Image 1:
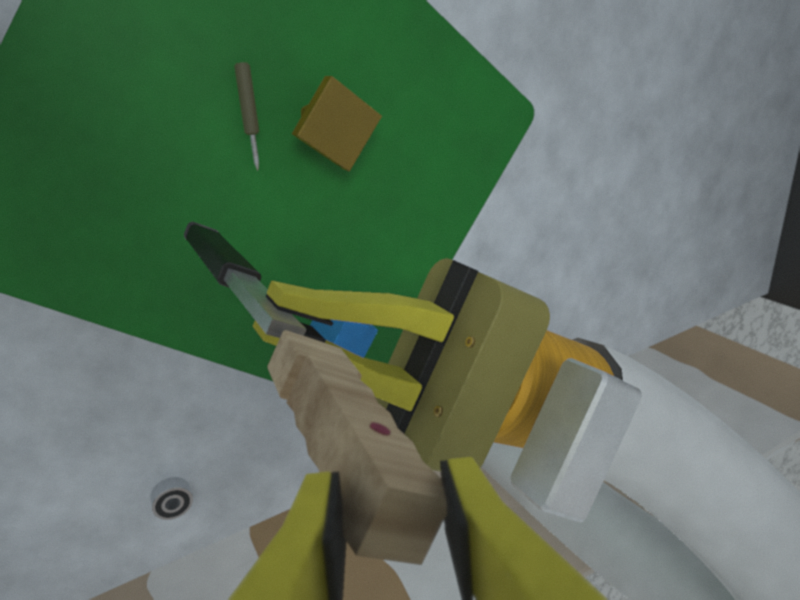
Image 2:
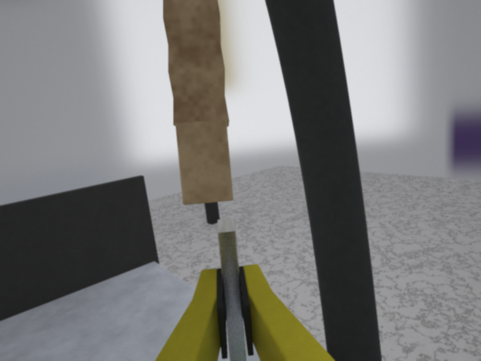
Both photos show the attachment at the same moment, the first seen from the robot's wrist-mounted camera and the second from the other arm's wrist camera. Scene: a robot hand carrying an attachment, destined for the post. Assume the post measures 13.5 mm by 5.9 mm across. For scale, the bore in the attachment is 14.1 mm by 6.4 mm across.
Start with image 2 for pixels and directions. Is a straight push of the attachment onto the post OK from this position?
No. Swing the attachment's back end 8° to the near side, pivoting on its leading end. Shift the attachment 4.5 mm right and 5.1 mm to the far side. Then slide it straight on.

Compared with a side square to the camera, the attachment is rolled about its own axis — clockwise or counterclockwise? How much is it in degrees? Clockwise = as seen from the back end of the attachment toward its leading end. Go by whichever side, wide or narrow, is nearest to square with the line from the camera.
3° clockwise

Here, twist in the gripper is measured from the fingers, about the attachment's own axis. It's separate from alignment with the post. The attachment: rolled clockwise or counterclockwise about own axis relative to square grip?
clockwise
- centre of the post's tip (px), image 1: (286, 331)
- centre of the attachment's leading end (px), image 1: (305, 358)
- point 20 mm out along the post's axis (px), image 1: (305, 353)
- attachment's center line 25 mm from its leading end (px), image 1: (323, 388)
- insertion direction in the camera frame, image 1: [-0.48, -0.31, 0.82]
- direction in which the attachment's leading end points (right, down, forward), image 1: [-0.37, -0.27, 0.89]
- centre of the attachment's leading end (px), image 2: (209, 198)
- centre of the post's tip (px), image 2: (226, 225)
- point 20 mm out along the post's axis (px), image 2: (221, 167)
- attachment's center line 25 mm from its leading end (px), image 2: (202, 119)
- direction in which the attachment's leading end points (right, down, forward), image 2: [0.09, 0.99, 0.06]
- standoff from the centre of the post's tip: 11.1 mm
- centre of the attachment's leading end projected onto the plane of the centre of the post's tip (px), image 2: (213, 231)
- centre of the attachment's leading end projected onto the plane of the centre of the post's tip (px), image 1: (294, 346)
